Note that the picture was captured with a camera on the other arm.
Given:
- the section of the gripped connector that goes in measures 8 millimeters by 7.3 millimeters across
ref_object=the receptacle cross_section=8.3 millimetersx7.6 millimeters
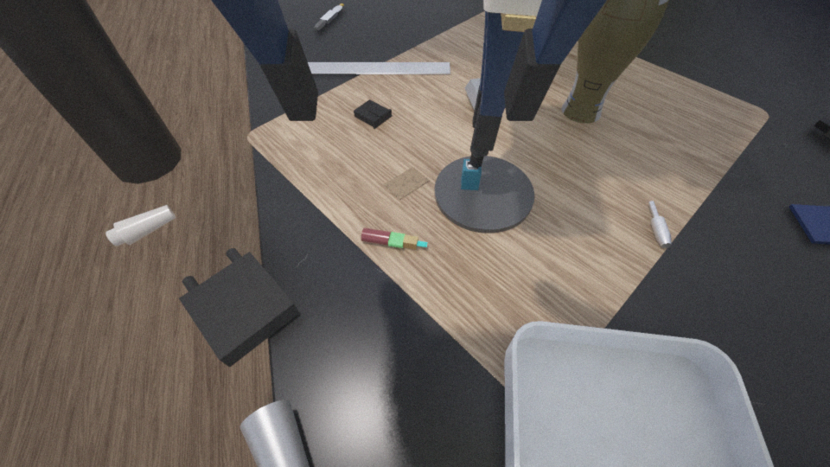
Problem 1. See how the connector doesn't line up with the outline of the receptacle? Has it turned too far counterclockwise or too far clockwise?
counterclockwise
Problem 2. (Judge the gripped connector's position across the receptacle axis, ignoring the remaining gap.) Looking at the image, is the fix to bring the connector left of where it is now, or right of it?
The fix is to bring it left.
